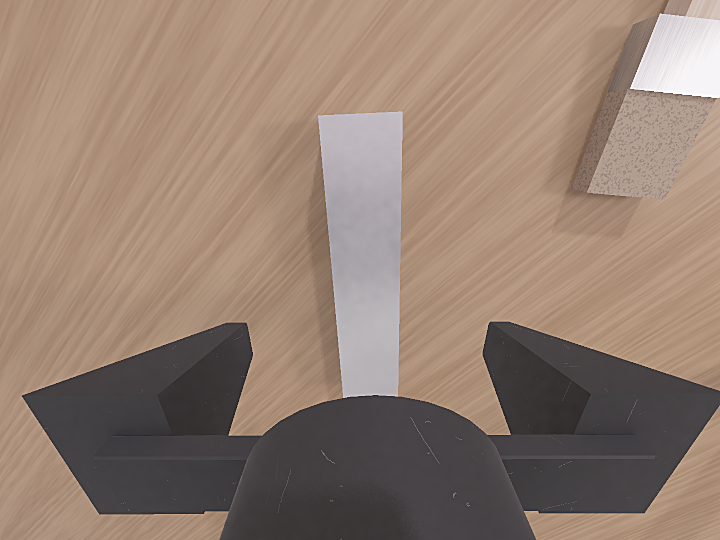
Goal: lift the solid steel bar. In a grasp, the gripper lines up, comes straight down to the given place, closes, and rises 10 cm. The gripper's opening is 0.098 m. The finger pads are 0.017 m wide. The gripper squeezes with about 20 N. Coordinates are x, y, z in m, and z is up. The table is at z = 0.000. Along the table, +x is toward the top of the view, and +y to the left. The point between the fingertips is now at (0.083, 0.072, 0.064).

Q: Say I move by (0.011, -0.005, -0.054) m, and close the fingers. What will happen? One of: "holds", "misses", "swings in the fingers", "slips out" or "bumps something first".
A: holds

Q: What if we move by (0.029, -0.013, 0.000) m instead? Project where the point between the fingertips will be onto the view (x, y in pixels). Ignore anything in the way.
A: (402, 275)

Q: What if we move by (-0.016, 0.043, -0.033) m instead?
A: (286, 324)

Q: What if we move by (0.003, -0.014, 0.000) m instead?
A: (402, 332)
